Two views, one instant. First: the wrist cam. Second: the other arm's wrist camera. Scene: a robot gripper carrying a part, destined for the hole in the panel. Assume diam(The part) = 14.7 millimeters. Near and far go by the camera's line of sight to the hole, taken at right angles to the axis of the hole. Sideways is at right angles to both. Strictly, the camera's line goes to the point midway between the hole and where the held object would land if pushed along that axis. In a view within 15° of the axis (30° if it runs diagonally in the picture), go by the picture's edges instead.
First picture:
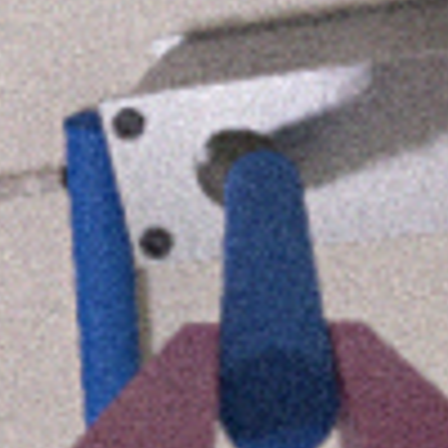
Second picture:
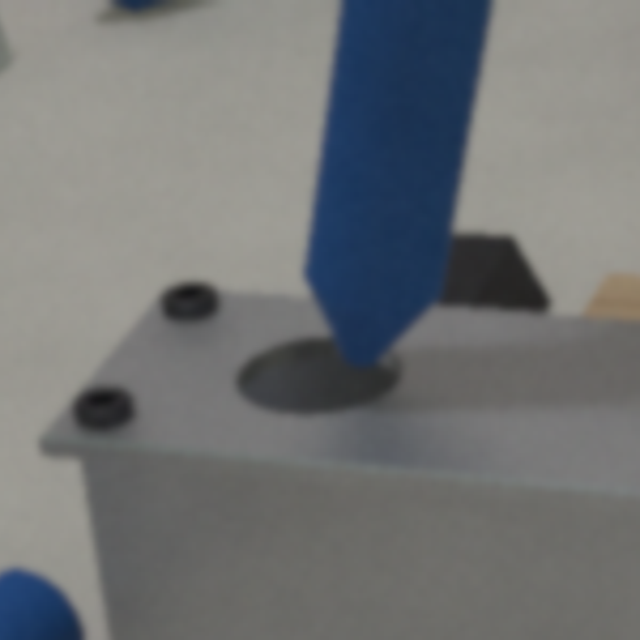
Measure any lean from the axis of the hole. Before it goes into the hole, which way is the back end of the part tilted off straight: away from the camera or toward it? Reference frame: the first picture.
The back end is tilted 10° toward the camera.
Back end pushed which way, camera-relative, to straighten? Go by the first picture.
Away from the camera.
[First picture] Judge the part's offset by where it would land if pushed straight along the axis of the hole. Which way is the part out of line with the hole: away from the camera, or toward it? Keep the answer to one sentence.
It is out of line toward the camera.
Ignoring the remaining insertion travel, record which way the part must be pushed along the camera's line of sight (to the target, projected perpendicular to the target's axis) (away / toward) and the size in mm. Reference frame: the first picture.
Away, 2.4 mm
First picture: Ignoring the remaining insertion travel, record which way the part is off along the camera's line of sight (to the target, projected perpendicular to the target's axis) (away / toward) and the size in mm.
Toward, 2.4 mm
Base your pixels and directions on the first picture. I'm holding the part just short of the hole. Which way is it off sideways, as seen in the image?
Right.
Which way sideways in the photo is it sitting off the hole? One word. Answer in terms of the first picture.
right
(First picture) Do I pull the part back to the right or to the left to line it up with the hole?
left
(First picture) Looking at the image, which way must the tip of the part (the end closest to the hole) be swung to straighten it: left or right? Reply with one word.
right
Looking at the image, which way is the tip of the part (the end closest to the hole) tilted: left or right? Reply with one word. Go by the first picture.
left
